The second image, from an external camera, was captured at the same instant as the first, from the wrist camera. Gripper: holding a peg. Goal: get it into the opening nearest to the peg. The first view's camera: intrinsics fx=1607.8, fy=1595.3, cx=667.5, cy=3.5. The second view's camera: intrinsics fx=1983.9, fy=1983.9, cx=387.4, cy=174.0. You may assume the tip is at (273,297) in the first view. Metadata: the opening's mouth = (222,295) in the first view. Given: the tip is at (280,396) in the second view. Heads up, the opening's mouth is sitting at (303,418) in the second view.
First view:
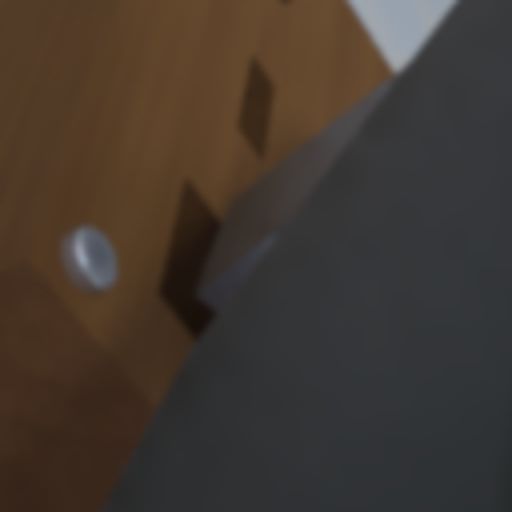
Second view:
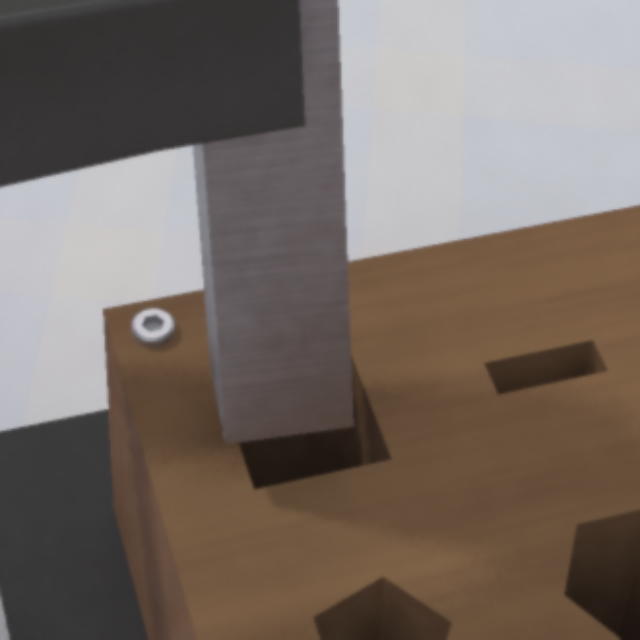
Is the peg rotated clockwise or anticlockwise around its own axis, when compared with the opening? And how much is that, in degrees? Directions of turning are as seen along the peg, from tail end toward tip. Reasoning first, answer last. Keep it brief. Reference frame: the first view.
Across its tip, its midline runs from (213,245) to (331,347)
Matched to the opening, that would run from (212,251) to (332,340)
So it's rolled about 7° clockwise
=> 7° clockwise
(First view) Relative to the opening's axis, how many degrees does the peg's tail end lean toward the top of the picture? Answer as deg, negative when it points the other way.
13
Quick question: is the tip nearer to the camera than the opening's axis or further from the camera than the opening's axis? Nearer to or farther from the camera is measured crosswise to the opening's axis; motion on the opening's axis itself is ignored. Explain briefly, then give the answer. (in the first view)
The first view: tip at (273,297), opening at (222,295)
The second view: tip at (280,396), opening at (303,418)
Let g be the gap along the axis, d the offset away from the first view's camera, and s the offset downward in the first view
s ≈ 2.1 mm
In the first view it looks 4.3 mm out along the axis: 0.91 g + 0.41 d = 4.3
In the second view it looks -3.0 mm across the axis (right is positive): 0.96 d - 0.27 s = -3.0
Solving: g = 5.9 mm, d = -2.5 mm
=> Nearer
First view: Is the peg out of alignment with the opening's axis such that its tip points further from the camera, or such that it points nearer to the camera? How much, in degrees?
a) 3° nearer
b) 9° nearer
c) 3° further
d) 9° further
d
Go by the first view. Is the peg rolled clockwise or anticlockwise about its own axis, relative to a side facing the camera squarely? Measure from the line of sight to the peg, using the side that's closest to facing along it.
Anticlockwise
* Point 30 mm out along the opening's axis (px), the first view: (500,179)
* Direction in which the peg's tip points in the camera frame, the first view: [-0.77, 0.59, 0.24]
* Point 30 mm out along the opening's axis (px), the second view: (313,260)
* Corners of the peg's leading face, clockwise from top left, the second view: (210,368), (331,352), (353,426), (225,443)
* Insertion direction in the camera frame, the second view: [-0.07, 0.70, 0.71]
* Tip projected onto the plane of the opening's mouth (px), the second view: (279,425)
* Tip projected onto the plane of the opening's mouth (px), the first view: (219,319)
